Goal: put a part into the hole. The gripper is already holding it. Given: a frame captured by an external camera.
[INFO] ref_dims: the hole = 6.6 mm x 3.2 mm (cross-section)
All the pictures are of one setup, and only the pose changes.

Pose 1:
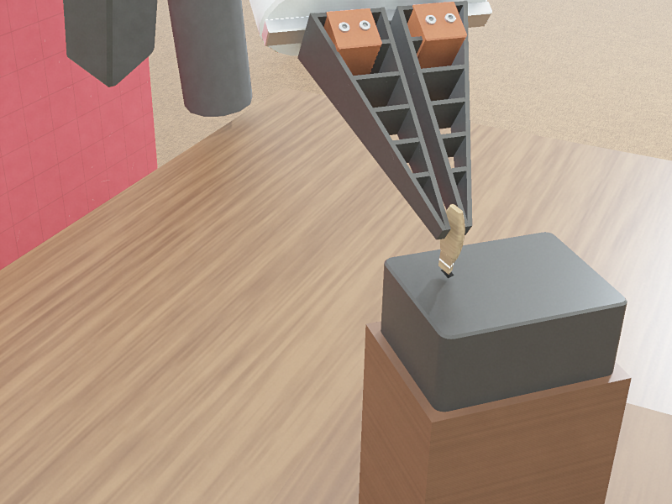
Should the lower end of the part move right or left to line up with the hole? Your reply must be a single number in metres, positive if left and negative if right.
-0.0008
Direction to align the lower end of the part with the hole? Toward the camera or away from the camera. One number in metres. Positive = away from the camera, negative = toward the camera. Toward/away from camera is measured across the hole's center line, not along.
0.0010
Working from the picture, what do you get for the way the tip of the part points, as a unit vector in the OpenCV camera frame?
[-0.05, 0.76, 0.65]

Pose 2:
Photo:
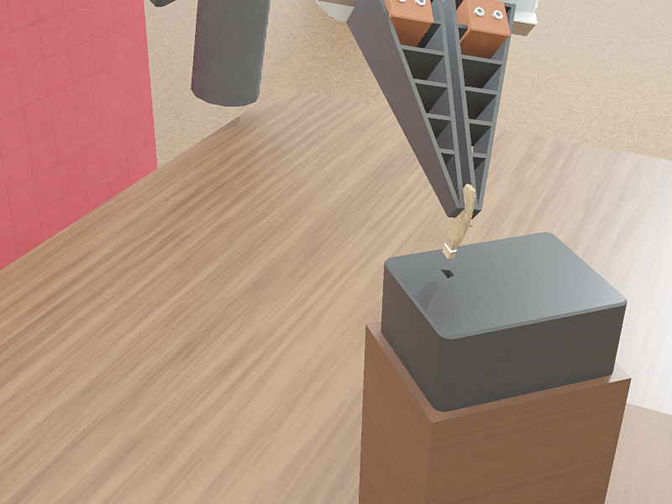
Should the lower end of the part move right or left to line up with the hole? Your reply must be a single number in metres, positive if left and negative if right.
-0.0004
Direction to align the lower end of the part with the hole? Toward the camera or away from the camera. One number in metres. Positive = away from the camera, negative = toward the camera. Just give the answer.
-0.0023
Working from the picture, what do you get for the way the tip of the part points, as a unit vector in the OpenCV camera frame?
[-0.23, 0.87, 0.44]

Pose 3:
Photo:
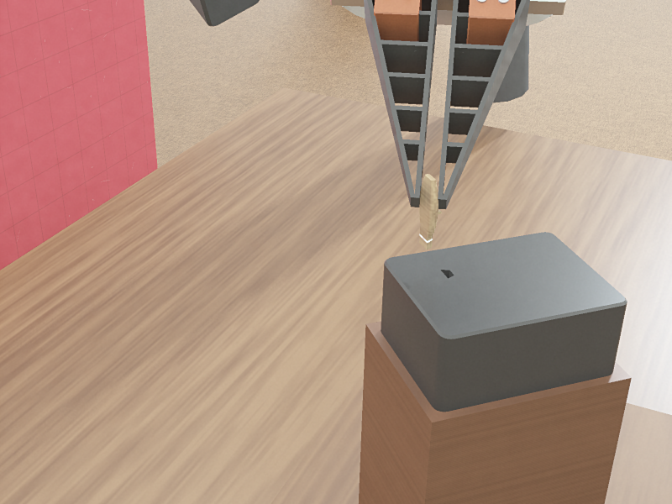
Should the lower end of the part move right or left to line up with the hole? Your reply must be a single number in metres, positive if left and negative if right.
-0.0087
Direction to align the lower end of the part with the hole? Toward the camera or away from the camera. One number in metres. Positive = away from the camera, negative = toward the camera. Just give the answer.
-0.0047
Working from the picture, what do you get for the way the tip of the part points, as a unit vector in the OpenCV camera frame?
[-0.01, 0.86, 0.50]
